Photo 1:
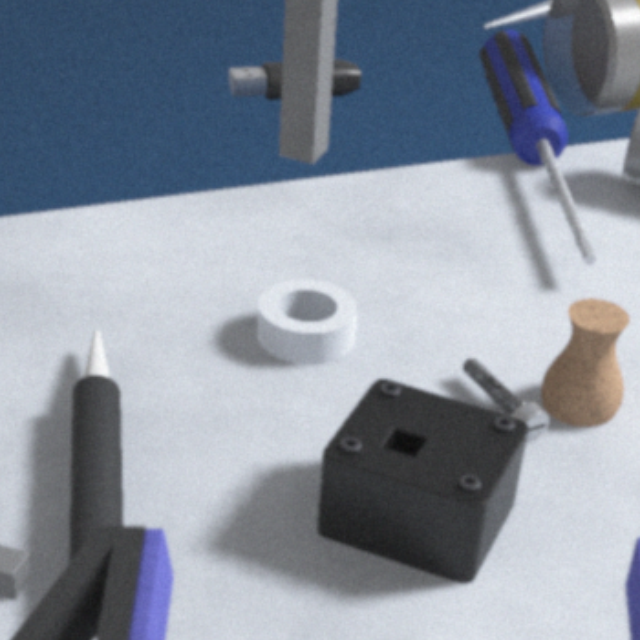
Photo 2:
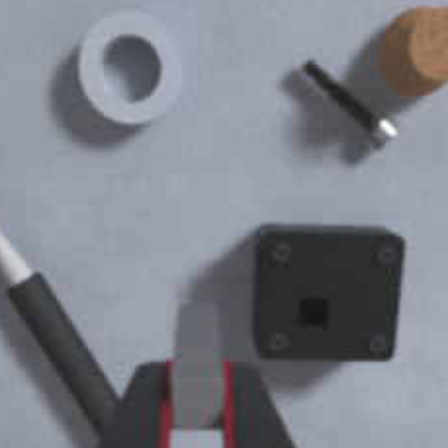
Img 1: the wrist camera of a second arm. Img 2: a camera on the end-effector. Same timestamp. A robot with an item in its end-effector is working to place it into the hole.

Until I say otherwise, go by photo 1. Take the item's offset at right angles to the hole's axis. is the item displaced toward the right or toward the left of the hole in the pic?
toward the left

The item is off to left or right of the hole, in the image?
Left

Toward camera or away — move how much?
19 mm toward the camera.

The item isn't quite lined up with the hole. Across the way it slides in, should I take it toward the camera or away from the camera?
toward

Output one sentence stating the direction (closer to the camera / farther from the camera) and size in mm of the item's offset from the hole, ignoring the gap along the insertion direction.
The item is 19 mm farther from the camera.
